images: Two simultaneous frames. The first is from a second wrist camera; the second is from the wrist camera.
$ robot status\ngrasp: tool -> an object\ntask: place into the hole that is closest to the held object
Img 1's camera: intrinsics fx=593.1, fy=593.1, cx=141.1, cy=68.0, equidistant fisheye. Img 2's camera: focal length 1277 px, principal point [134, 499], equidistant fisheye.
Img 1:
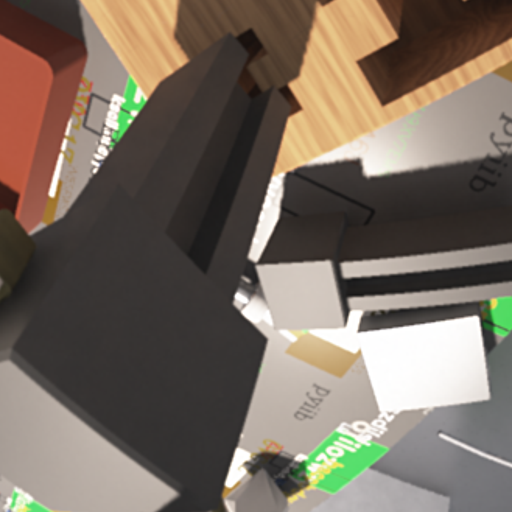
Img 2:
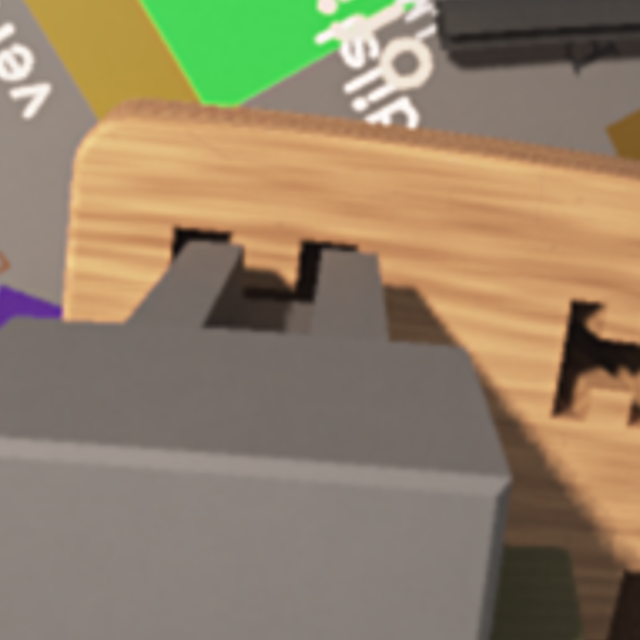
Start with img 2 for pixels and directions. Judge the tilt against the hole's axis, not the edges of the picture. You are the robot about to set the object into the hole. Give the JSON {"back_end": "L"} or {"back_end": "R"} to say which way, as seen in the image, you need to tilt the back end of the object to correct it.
{"back_end": "R"}
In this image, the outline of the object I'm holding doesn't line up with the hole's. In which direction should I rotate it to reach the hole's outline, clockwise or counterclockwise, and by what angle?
Clockwise, 3°.
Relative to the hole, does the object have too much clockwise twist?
No.
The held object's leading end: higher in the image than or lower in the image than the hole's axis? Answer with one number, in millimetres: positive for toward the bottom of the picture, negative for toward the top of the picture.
-0.1
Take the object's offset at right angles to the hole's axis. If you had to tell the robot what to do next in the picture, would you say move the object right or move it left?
I'd say move it left.
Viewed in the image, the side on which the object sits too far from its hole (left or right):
Right
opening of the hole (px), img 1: [239, 90]
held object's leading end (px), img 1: [224, 94]
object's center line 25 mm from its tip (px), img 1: [203, 135]
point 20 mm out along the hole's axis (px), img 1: [219, 114]
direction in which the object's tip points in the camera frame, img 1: [0.34, -0.43, 0.84]
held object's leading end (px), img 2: [278, 338]
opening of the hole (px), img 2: [256, 325]
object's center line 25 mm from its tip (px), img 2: [268, 377]
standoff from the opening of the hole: 9.7 mm
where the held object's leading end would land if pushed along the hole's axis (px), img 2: [274, 325]
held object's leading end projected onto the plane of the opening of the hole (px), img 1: [233, 83]
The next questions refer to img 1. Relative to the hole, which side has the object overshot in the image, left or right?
Left
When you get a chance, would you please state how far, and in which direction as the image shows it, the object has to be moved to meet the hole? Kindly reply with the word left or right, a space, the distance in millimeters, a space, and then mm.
right 2.1 mm
